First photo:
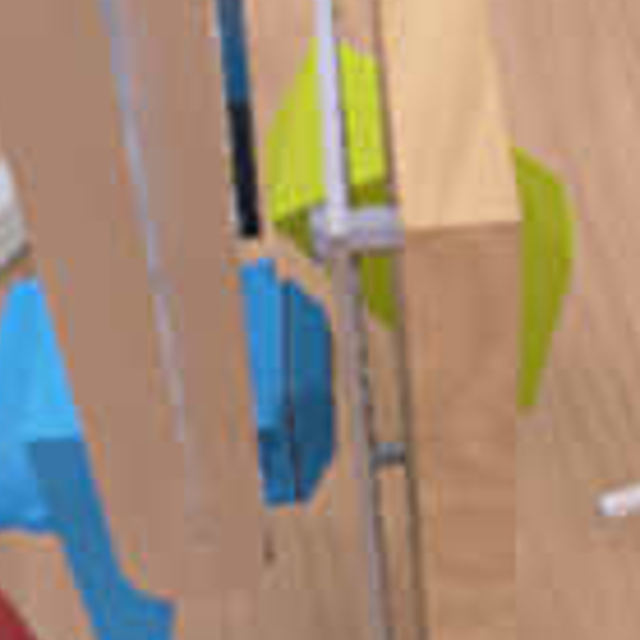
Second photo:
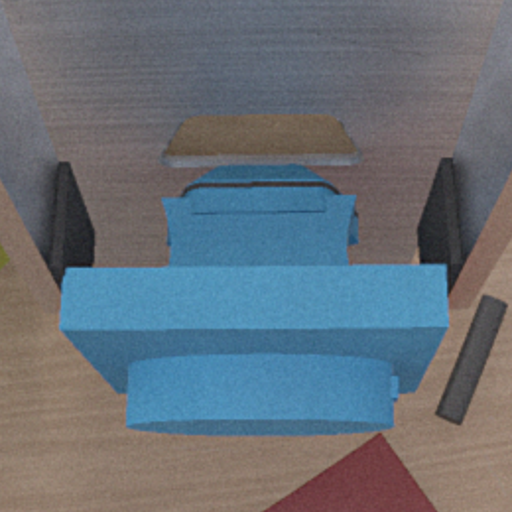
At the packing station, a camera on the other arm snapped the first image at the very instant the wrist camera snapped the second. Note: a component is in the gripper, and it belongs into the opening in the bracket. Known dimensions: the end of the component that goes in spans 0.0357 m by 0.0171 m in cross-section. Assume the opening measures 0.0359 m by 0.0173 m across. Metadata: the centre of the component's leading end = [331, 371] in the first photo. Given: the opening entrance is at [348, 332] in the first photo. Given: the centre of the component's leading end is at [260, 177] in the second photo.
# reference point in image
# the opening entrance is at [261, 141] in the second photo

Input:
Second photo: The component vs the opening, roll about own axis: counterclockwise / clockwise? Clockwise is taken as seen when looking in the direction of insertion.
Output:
counterclockwise
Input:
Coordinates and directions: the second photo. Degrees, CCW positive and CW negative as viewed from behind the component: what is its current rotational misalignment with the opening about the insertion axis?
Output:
3°
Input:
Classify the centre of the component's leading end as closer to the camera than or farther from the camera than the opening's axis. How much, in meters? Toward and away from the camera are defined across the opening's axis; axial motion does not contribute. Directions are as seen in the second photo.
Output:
0.0082 m farther
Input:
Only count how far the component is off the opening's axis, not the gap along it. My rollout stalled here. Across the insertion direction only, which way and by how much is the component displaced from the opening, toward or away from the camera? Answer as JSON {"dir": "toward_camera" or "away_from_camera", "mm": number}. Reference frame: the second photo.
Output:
{"dir": "away_from_camera", "mm": 8.2}
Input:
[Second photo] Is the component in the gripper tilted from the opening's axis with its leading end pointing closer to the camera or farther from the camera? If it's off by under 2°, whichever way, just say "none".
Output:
none
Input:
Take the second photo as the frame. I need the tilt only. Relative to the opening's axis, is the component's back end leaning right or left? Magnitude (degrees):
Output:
1° left
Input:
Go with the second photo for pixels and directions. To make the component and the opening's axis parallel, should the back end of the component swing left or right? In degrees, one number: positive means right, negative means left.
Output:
1
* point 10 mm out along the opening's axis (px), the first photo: [275, 337]
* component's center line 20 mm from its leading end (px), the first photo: [190, 383]
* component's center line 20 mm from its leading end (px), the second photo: [260, 281]
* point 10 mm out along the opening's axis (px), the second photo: [261, 192]
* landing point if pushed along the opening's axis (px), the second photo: [260, 162]
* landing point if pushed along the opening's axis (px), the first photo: [352, 369]
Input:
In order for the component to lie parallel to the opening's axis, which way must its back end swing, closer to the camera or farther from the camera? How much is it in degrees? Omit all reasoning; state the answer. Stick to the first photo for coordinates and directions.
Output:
2° closer
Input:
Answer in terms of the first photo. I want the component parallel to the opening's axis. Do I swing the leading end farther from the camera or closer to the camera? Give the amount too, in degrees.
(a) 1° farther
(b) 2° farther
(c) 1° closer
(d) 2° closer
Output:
b
